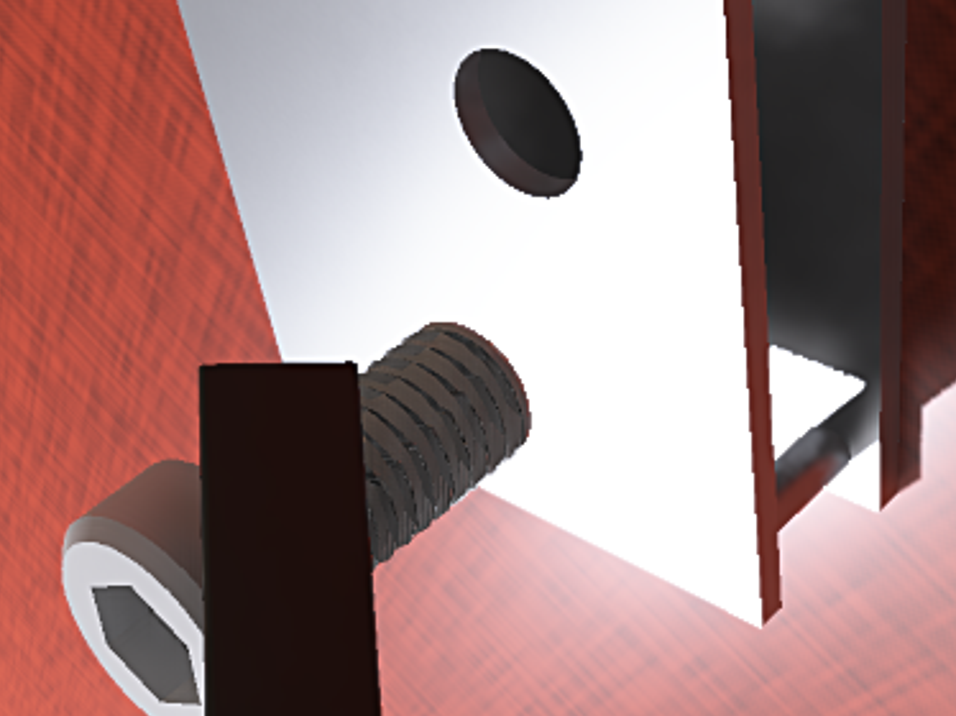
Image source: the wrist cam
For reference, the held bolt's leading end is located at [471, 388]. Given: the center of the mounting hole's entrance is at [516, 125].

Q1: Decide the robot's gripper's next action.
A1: Tilt the held bolt's rear end 7° away from the camera, pivoting on its tip. Move the held bolt 1.34 cm up in the image and 0.61 cm away from the camera. Then slide it straight in.
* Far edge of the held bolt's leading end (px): [433, 414]
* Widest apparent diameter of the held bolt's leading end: 157 px
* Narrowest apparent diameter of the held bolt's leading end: 95 px
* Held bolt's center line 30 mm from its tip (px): [179, 618]
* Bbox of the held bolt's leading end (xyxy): [411, 318, 534, 455]
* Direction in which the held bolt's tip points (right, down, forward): [0.71, -0.56, 0.42]
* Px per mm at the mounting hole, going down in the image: 12.6
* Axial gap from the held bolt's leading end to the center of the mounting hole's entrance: 2.14 cm
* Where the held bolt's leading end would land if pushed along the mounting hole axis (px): [660, 229]
